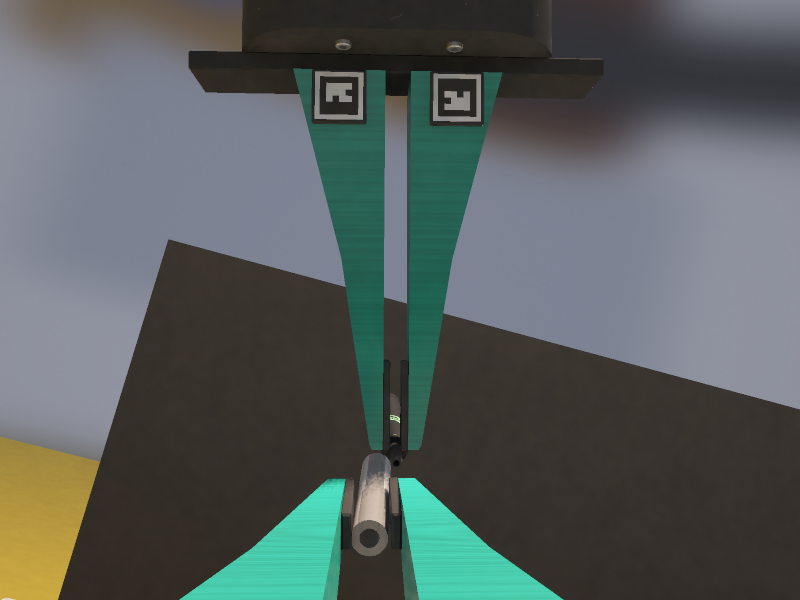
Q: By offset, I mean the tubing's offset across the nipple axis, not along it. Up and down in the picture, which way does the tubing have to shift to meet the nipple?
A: Down

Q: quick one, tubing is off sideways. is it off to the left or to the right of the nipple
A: to the left

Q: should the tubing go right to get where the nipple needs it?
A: yes

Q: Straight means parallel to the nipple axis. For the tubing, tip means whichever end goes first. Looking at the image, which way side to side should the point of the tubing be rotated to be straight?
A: Left

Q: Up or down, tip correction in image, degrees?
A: Down 3°

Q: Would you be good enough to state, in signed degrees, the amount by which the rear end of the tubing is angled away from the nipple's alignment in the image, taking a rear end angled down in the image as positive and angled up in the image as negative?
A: +3°

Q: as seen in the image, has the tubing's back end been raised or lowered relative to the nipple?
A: it's been lowered.
